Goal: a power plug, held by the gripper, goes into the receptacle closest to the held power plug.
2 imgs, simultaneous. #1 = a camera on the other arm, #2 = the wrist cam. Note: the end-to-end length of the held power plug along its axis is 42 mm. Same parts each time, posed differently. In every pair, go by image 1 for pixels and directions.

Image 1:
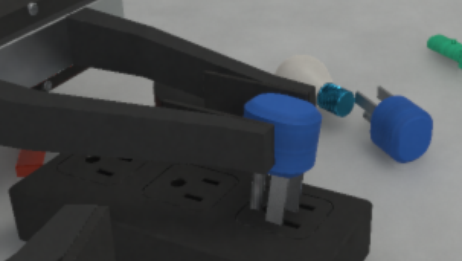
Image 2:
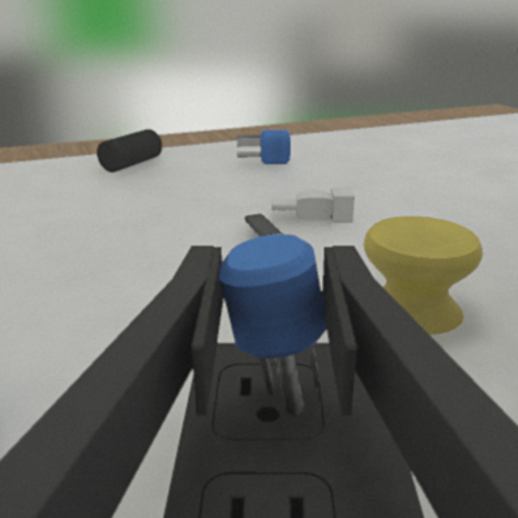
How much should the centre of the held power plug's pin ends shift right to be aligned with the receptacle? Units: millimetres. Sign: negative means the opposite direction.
5.7

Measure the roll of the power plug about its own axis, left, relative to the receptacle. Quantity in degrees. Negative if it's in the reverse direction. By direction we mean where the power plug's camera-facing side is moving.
-0.3

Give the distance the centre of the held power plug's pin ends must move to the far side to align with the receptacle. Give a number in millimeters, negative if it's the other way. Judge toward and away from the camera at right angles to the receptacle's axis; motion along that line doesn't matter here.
4.9

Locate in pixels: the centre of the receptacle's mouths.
[285, 211]

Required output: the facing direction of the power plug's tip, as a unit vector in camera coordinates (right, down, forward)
[-0.16, 0.90, 0.41]

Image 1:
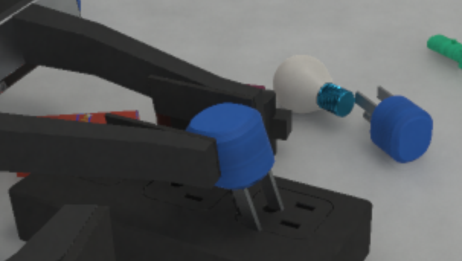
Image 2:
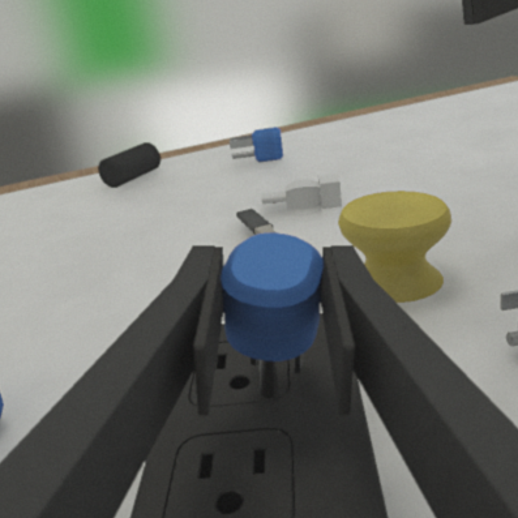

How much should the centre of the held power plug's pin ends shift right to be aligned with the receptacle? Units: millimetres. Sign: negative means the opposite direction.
10.8

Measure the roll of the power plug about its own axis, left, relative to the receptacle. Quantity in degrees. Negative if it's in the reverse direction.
13.7

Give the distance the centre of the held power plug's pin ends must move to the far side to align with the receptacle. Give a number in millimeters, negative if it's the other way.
5.5

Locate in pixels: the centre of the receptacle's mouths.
[285, 211]

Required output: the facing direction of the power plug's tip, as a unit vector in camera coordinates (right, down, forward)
[0.23, 0.81, 0.54]

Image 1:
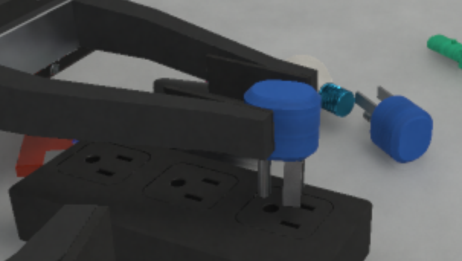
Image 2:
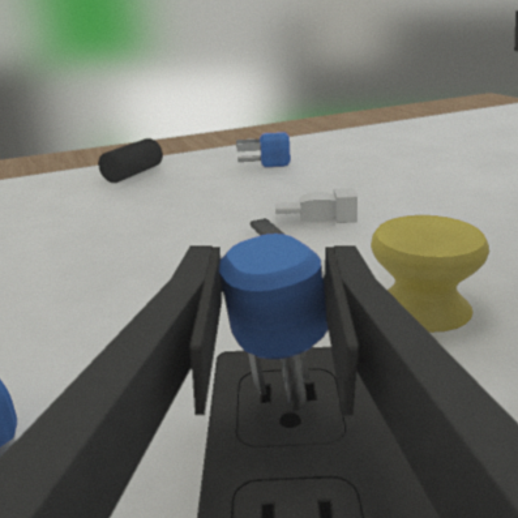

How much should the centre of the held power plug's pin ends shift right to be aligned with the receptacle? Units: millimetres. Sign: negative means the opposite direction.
2.0

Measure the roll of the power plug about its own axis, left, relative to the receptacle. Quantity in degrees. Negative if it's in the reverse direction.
-19.9

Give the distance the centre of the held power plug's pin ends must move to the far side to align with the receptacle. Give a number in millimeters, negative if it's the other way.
-1.0

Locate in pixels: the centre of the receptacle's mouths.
[285, 211]

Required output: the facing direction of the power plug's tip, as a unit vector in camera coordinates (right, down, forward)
[-0.06, 0.88, 0.47]

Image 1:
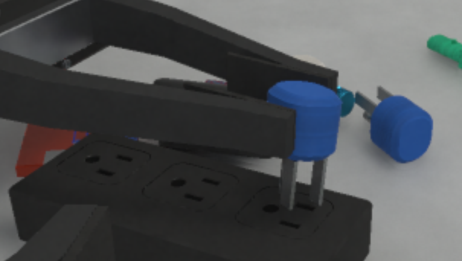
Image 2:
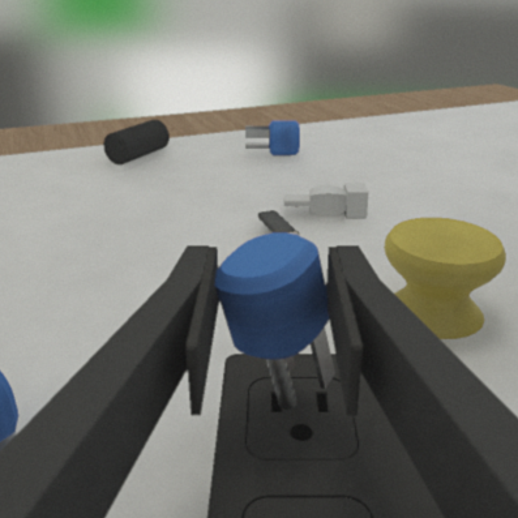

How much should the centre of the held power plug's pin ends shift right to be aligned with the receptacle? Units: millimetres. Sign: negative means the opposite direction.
-3.0

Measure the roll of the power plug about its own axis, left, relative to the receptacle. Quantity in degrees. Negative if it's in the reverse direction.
31.5

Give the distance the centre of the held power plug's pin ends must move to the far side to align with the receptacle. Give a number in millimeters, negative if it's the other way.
1.2

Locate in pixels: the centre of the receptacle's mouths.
[285, 211]

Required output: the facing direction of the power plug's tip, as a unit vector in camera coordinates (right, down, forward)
[-0.12, 0.93, 0.36]

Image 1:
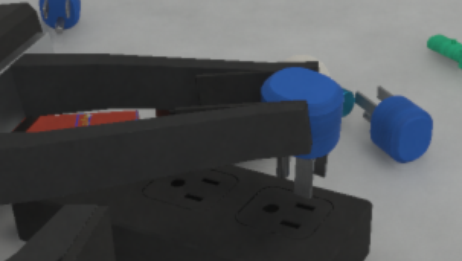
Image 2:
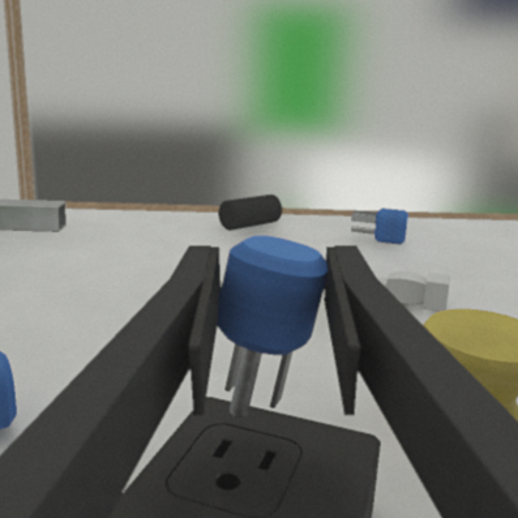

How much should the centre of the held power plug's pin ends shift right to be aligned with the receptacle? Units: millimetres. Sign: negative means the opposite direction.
-4.6

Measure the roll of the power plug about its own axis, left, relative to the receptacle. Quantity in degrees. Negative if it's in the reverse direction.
-0.5

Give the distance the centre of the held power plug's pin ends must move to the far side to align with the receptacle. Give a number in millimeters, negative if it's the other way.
2.3

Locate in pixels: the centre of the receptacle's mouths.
[285, 211]

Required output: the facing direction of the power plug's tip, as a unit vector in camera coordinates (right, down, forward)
[-0.08, 0.73, 0.68]

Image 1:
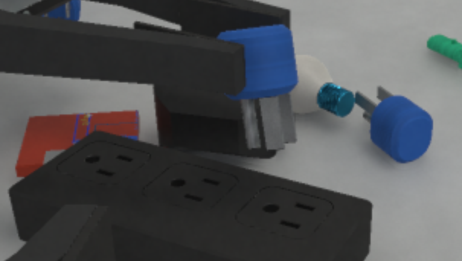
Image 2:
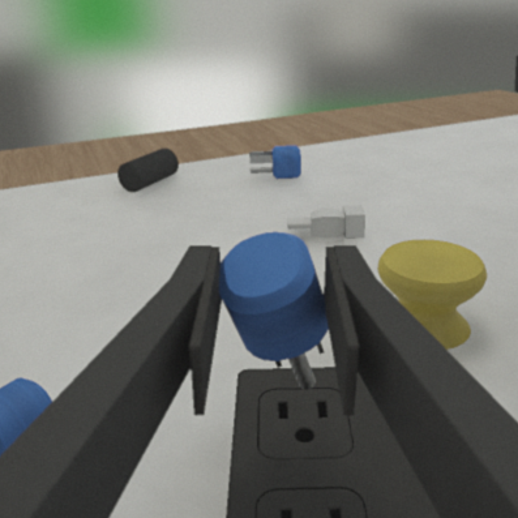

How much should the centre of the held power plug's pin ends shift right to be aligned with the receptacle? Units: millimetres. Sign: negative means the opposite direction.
5.4

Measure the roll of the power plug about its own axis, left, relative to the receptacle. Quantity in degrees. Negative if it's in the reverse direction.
-7.7

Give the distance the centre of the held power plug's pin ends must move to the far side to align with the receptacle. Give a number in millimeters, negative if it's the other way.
-3.3

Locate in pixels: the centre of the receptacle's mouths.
[285, 211]

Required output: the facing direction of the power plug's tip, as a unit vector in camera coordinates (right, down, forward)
[0.12, 0.97, 0.23]
